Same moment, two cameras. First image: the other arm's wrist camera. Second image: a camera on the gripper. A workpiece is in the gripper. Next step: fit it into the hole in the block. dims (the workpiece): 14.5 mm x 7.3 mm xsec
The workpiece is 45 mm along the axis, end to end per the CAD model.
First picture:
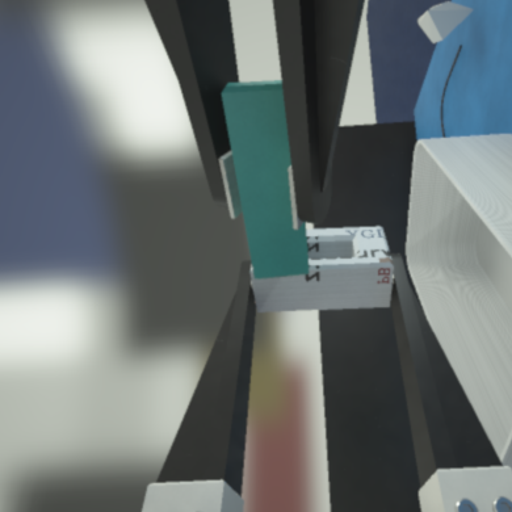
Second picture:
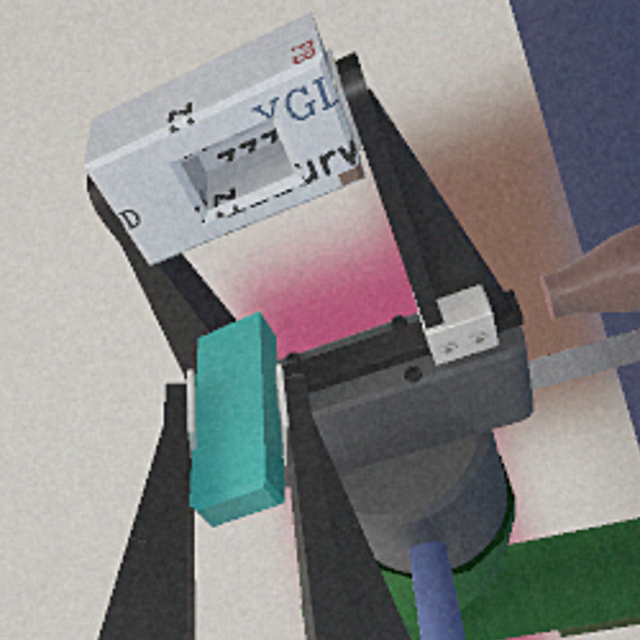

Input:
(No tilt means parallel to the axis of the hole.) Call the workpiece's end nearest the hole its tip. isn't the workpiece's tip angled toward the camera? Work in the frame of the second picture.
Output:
no

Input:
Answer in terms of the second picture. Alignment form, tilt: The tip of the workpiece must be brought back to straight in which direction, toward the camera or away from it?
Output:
The tip must be brought back 3.3° toward the camera.

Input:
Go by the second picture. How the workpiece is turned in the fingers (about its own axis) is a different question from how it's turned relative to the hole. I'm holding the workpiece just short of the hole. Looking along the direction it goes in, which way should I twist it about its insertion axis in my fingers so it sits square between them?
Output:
Clockwise

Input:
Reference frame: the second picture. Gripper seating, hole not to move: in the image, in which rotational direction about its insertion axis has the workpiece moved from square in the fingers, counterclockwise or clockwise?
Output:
Counterclockwise

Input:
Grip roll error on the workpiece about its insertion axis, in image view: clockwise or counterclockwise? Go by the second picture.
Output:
counterclockwise

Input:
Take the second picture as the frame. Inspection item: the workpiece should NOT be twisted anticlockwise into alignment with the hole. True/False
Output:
True

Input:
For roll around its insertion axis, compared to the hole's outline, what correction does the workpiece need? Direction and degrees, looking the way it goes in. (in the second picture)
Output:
Clockwise 5.5°

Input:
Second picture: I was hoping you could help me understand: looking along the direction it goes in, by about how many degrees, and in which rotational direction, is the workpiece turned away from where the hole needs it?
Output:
5.5° counterclockwise

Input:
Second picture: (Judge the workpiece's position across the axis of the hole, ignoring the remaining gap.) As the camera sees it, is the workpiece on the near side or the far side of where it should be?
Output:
the far side

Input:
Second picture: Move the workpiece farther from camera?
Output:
No

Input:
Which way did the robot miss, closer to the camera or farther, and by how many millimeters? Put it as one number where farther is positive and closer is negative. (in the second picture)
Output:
+31 mm

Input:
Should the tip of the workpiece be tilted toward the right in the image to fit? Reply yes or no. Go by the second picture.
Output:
no

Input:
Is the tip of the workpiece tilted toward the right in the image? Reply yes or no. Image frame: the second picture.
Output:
yes

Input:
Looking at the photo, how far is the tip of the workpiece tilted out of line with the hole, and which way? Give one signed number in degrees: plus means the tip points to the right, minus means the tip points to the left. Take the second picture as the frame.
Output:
1.8°

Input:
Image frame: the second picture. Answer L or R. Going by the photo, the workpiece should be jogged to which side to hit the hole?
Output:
R
